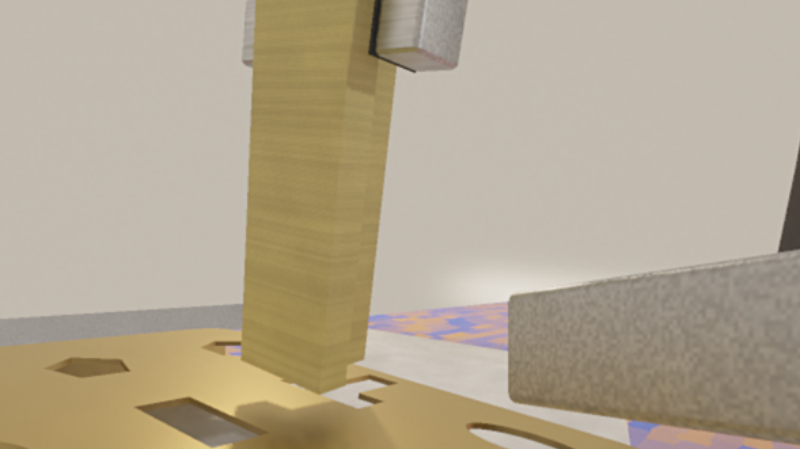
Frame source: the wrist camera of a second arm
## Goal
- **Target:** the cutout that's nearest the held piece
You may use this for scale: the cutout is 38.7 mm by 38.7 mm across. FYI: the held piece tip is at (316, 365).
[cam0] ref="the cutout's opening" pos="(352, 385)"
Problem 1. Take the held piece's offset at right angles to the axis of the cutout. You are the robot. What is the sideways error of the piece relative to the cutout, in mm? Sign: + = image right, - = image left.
-13 mm
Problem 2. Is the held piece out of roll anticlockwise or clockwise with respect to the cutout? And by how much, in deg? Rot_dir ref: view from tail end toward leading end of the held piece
1 degree anticlockwise
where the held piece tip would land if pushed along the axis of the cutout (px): (314, 397)
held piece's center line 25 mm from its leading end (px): (322, 293)
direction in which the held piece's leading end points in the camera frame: [-0.08, 0.94, 0.32]
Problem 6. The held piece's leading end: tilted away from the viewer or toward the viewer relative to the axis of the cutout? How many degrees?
6 degrees away
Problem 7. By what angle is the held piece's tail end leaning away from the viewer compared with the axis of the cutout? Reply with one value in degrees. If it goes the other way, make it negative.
-6
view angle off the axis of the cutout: 74 degrees
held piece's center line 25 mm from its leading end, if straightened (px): (322, 292)
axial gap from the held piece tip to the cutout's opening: 11 mm
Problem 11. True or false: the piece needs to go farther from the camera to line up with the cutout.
True
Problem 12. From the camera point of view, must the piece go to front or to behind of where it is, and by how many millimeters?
To behind, 19 mm
